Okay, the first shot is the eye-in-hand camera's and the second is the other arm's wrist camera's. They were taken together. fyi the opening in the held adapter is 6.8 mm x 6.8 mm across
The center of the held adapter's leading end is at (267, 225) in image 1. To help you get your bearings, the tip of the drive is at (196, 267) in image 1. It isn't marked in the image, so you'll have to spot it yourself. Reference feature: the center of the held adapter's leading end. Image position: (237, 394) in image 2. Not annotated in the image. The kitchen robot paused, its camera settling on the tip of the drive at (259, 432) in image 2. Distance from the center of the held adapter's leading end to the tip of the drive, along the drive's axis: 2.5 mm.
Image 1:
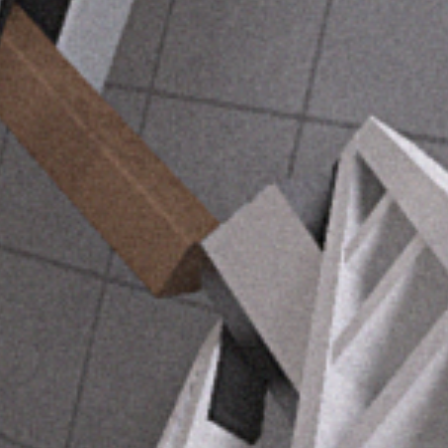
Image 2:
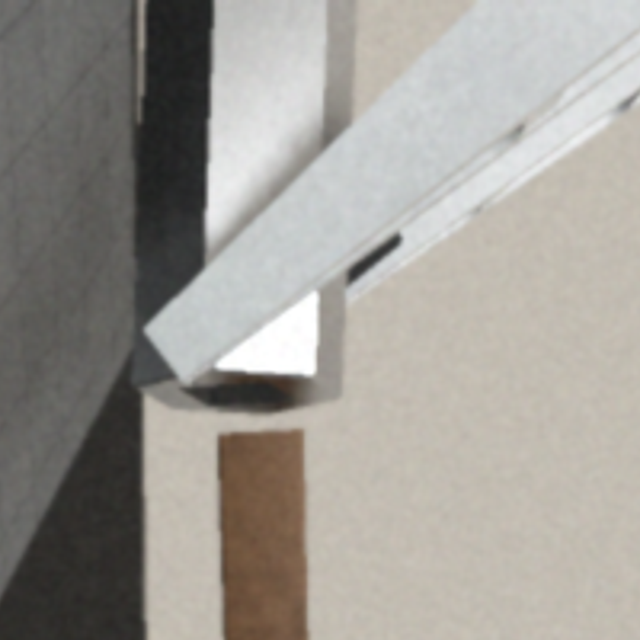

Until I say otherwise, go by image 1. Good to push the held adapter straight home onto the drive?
Not yet. Swing the held adapter's tail end 9.7° right, pivoting on its leading end. Turn it 18.3° counterclockwise, as seen from its tail end. Move the held adapter 6.8 mm left and 1.9 mm away from the camera. Then push it straight on.
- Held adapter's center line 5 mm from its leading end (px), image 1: (299, 272)
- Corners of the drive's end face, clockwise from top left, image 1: (191, 242), (236, 236), (200, 291), (154, 299)
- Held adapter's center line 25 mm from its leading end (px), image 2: (250, 39)
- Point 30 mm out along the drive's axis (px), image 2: (248, 8)
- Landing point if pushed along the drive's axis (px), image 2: (238, 430)
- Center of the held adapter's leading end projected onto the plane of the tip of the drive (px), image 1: (247, 205)
